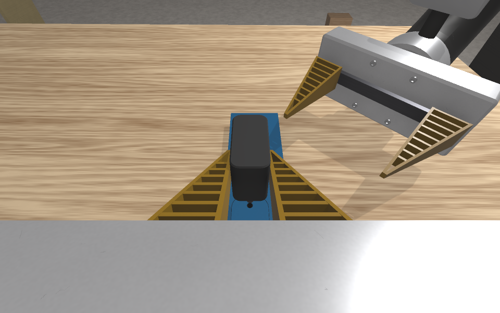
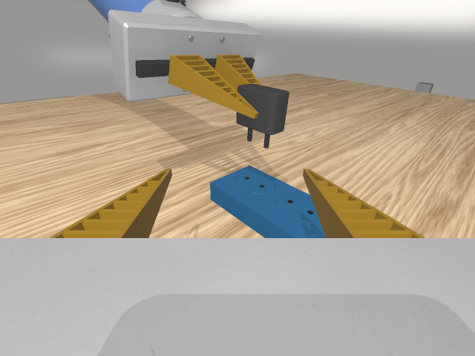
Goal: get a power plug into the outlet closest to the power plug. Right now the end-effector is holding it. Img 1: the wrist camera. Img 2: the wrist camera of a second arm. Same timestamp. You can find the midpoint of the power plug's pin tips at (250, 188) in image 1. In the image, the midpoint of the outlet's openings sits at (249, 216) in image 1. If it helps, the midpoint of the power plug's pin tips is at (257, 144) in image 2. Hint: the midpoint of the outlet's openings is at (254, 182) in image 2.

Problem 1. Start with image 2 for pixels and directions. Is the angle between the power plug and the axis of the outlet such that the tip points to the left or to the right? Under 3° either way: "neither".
neither

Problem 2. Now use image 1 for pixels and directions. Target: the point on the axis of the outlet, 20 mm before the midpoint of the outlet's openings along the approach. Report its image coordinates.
(249, 202)

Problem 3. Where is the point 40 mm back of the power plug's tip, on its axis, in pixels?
(250, 145)

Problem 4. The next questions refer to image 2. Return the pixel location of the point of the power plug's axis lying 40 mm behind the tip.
(262, 95)

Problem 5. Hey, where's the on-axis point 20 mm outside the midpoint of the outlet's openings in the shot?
(255, 163)

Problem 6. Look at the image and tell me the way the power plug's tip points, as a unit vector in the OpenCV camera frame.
[-0.04, 0.86, 0.51]

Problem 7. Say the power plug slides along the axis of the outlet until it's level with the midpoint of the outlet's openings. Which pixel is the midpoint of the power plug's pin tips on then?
(254, 182)

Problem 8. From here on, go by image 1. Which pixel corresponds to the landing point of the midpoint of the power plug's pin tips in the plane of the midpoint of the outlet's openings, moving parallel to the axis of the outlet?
(249, 216)

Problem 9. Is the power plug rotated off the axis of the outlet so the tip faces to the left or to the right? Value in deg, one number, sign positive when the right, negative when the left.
0
